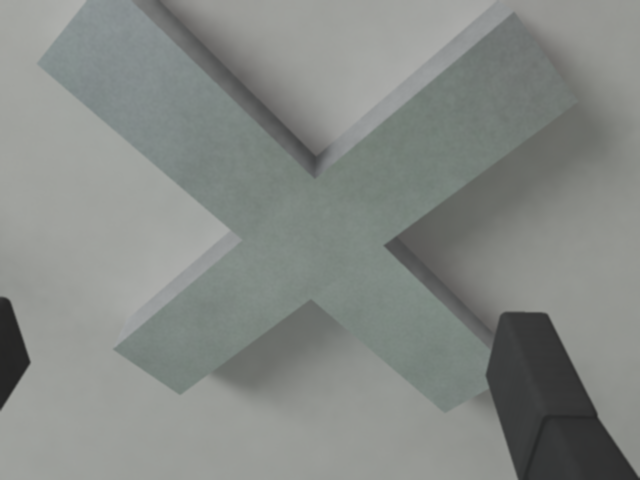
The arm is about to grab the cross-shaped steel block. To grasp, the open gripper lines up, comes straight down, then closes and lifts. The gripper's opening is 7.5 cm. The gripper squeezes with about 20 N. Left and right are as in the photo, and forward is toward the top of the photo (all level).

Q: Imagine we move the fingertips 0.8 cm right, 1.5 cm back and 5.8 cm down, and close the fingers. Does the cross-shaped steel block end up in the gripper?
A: Yes
